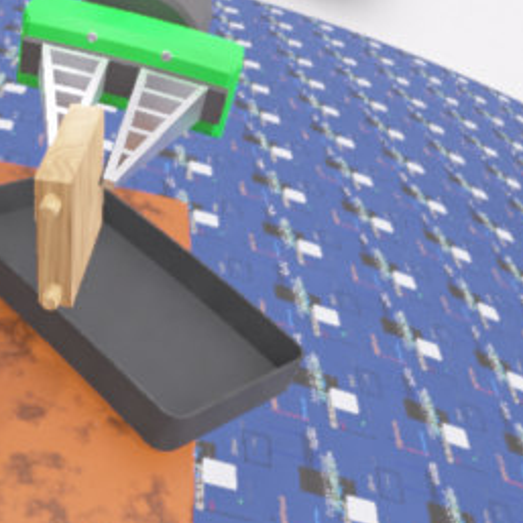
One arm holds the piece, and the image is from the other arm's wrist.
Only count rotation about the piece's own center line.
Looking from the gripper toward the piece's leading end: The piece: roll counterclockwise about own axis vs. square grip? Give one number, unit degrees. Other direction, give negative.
-9
